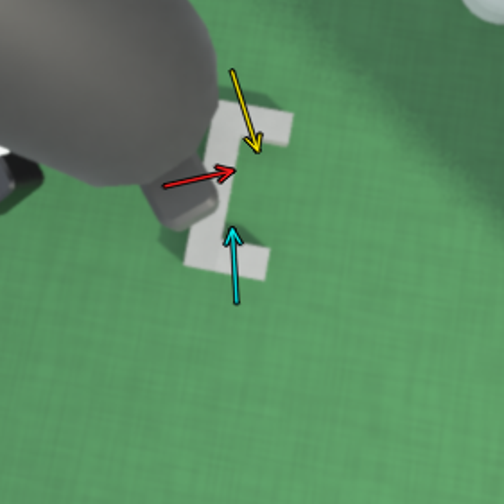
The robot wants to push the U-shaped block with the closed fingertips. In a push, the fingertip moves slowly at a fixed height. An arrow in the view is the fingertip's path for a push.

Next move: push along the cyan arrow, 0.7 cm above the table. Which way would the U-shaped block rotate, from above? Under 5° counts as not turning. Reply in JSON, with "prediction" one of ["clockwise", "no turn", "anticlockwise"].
{"prediction": "no turn"}
